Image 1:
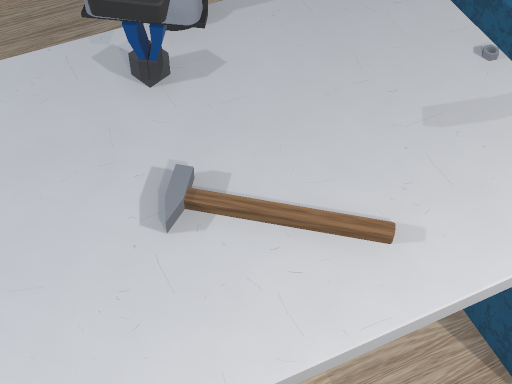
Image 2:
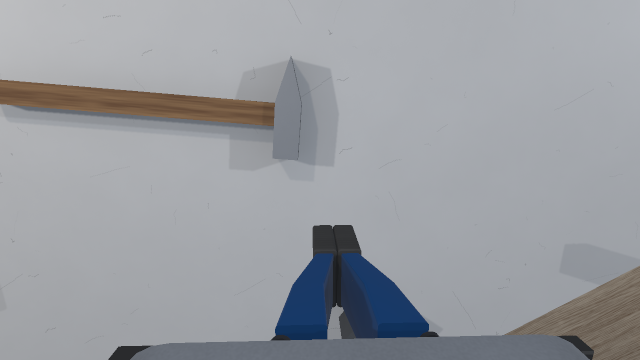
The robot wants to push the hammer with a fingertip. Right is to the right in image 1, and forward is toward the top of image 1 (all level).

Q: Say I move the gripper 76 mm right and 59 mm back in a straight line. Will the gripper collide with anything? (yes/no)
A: no
